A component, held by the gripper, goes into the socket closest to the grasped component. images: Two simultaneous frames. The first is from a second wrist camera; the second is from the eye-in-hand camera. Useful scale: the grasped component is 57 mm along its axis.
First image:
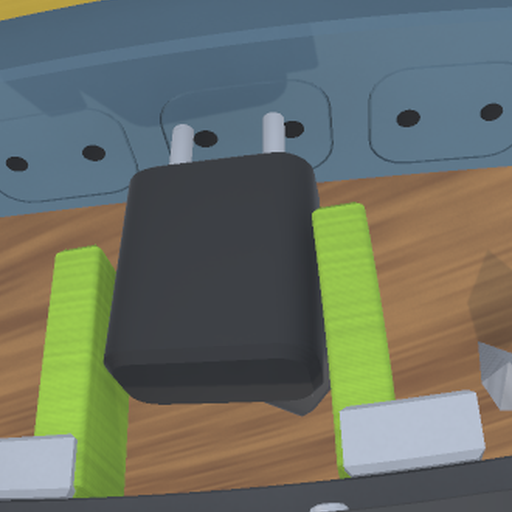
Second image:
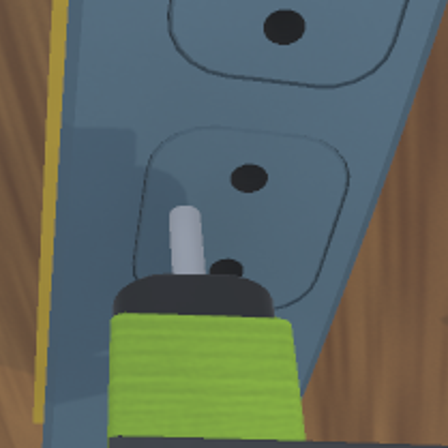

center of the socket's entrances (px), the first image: [248, 134]
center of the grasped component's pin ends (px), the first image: [227, 123]
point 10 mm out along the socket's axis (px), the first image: [250, 168]
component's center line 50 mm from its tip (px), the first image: [216, 344]
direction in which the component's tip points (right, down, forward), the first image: [0.12, -0.85, 0.51]
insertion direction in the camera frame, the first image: [0.07, -0.84, 0.54]
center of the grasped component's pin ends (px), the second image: [180, 258]
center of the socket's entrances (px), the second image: [237, 226]
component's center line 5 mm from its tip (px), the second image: [181, 284]
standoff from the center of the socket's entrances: 4 mm
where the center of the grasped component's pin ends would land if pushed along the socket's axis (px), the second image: [179, 237]
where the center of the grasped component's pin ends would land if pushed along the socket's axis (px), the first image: [227, 108]

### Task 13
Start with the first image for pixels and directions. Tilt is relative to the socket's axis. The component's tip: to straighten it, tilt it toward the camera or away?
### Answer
Away, by 2°.

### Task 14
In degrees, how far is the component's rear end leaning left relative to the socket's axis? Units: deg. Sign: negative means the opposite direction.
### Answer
3

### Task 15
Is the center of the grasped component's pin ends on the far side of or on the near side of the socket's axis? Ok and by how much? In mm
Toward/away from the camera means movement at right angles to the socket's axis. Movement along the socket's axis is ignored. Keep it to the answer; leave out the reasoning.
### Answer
near side, 8 mm

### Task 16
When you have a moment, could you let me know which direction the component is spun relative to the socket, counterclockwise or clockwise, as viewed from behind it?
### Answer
Counterclockwise

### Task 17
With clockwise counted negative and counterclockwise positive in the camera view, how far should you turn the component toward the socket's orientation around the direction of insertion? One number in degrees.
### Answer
-4°

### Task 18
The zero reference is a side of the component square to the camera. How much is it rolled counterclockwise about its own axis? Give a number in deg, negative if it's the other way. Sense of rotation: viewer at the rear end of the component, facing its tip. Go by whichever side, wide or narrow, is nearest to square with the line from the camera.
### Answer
15
